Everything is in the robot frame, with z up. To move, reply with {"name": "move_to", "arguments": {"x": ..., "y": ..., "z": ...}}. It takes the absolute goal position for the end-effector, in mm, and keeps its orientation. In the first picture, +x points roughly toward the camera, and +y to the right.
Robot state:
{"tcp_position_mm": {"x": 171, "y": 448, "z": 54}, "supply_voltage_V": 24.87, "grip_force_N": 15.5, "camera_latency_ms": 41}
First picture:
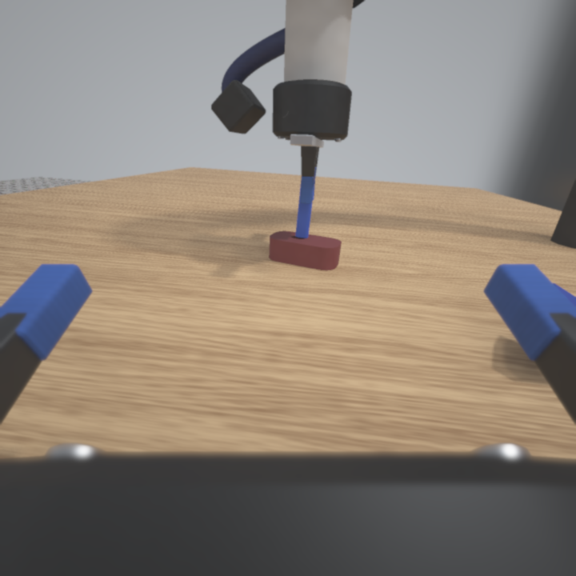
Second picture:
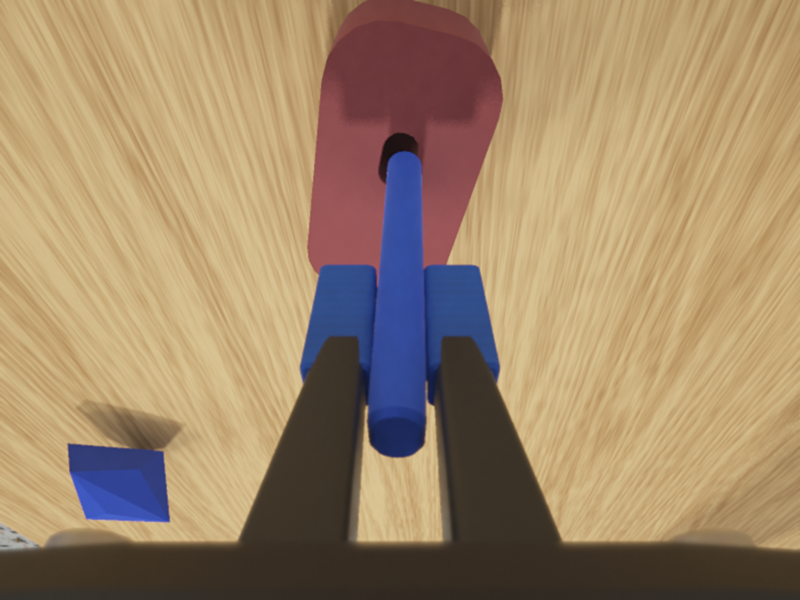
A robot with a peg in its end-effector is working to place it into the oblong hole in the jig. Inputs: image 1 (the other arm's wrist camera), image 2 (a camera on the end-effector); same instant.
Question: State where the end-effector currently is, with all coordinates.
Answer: {"x": 171, "y": 448, "z": 54}
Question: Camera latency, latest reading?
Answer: 41 ms
